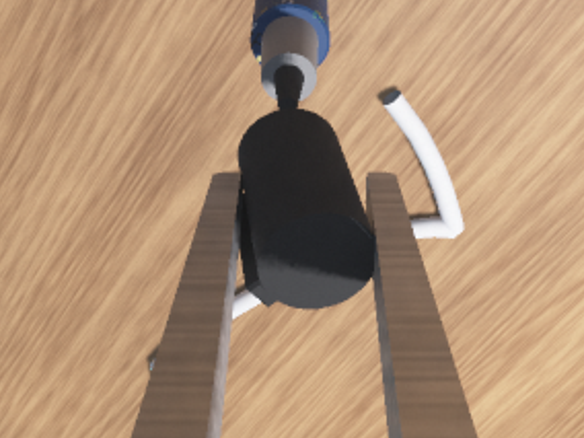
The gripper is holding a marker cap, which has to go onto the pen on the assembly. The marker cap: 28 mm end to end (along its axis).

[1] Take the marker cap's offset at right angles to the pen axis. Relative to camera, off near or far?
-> Far

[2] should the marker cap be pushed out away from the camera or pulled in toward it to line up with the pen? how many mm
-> pulled in toward the camera, 1.6 mm

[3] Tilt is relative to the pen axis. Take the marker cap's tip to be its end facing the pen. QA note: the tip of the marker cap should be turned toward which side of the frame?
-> Right

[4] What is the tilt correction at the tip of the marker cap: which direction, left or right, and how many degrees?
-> Right, 9°
